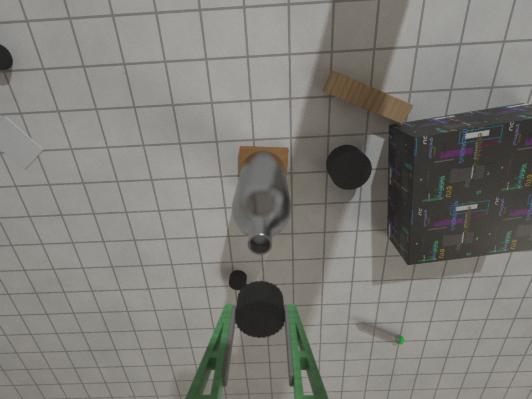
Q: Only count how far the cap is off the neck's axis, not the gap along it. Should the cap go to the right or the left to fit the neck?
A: It should go to the left.
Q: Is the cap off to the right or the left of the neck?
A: It's off to the right.
